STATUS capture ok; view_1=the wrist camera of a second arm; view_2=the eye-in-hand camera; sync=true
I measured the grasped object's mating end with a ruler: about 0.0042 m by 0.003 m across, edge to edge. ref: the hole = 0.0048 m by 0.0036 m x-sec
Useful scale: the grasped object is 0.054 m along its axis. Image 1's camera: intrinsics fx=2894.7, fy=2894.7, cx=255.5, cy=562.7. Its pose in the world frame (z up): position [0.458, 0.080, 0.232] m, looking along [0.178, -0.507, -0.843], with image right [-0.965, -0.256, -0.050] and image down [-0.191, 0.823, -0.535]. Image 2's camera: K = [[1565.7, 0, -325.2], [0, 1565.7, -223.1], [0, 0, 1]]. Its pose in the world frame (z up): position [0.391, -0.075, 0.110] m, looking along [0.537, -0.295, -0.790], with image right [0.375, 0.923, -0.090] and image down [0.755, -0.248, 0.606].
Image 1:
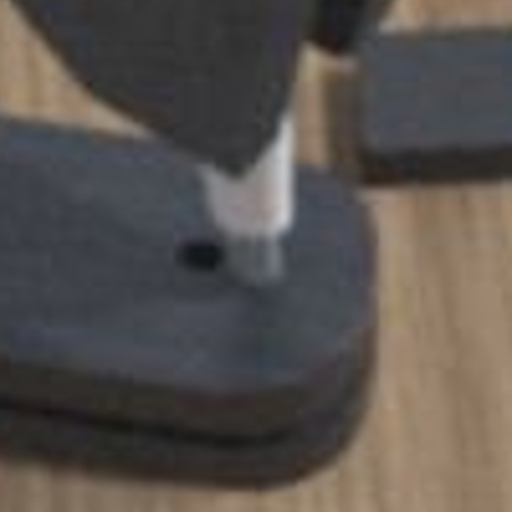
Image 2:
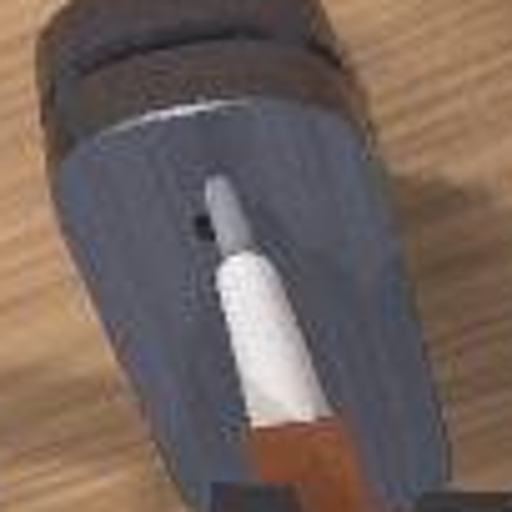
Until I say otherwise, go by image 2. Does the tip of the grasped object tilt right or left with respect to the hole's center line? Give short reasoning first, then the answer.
Tip at [219, 186]
20 mm back along its center line: [281, 388]
If it were straight, that would be at [265, 391]
The difference has a component of 15.9 px right
At about 13.27 px/mm, that's 15.9 / 13.27 = 1.2 mm
Its tail end leans asin(1.2 / 20) = 3° that way, so its tip points left
So: Left
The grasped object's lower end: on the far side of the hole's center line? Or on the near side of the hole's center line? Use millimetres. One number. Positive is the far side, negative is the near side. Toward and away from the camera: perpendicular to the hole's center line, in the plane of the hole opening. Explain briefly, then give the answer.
Image 2: tip at [219, 186], hole at [215, 226]
Image 1: tip at [257, 275], hole at [200, 254]
Let g be the gap along the axis, d the offset away from image 2's camera, and s the offset to the right in image 2
s ≈ 1.1 mm
In image 2 it looks -3.4 mm out along the axis: 0.81 g + 0.59 d = -3.4
In image 1 it looks 5.1 mm across the axis (right is positive): -0.92 d - 0.39 s = 5.1
Solving: g = 0.2 mm, d = -6.0 mm
So: -6.0
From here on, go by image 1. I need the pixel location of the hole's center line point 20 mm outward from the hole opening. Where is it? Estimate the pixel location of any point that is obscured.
[185, 114]
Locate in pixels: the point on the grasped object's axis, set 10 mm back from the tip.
[251, 213]
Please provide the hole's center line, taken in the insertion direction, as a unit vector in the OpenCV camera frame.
[0.05, 0.53, 0.84]
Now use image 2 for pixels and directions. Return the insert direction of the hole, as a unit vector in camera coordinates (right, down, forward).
[0.09, -0.61, 0.79]
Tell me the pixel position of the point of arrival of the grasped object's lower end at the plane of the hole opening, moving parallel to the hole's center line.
[218, 184]
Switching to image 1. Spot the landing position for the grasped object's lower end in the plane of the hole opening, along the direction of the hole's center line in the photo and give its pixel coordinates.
[258, 277]
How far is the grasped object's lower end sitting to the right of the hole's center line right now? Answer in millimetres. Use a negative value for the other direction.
5.2
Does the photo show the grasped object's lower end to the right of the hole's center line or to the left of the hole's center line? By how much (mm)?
5.2 mm right
